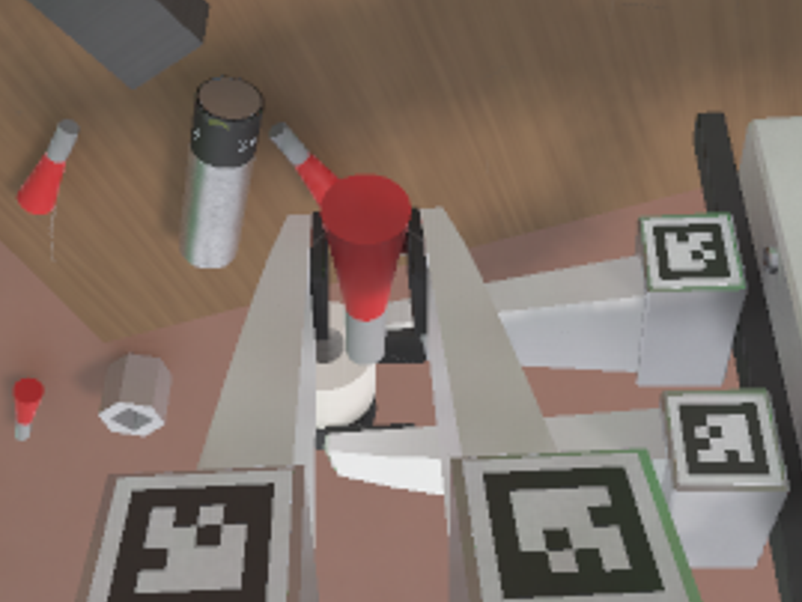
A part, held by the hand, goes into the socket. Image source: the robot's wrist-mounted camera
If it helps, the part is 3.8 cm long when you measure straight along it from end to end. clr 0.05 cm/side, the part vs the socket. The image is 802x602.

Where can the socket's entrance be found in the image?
(323, 344)
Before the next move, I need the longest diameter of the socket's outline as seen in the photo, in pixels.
42 px
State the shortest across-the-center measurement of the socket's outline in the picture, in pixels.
37 px
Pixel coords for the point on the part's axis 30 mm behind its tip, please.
(365, 242)
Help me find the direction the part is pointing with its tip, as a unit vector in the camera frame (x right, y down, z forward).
[-0.01, 0.64, 0.77]
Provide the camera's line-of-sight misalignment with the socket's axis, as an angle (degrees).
30.2 degrees
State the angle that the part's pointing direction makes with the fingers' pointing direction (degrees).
72.1 degrees
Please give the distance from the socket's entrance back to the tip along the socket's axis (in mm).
6.9 mm
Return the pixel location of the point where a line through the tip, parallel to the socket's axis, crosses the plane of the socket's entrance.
(366, 369)
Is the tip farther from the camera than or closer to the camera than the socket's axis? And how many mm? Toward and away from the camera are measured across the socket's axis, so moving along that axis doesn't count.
closer, 5.6 mm
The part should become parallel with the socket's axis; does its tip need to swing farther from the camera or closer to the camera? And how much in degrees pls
farther, 1.0 degrees
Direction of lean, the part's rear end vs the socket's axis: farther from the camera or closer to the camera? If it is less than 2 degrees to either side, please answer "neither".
neither
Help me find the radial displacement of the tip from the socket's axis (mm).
9.1 mm
